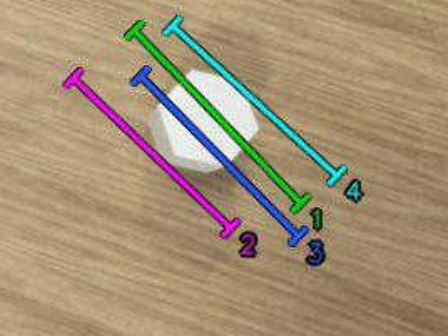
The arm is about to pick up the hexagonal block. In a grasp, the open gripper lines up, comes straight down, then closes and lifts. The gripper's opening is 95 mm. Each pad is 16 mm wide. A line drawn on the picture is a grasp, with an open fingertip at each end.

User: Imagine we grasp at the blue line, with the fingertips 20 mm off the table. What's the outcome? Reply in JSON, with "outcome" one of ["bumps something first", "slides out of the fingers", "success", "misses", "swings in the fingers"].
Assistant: {"outcome": "success"}
